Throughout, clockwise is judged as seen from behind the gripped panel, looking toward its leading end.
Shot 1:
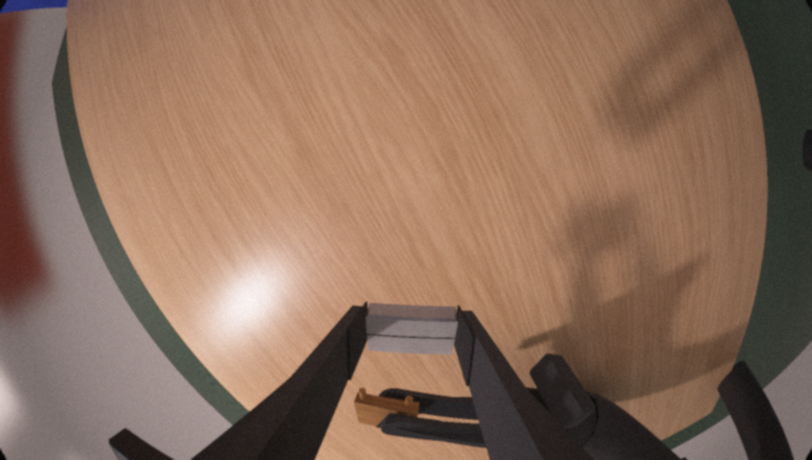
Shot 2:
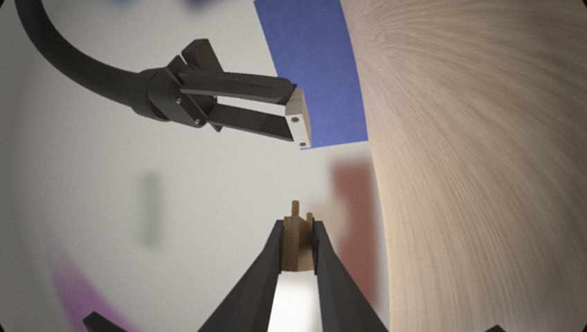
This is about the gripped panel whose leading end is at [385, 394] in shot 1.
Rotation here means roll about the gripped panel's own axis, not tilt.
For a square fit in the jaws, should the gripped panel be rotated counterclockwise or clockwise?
Clockwise
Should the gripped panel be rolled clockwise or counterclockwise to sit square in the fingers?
Clockwise
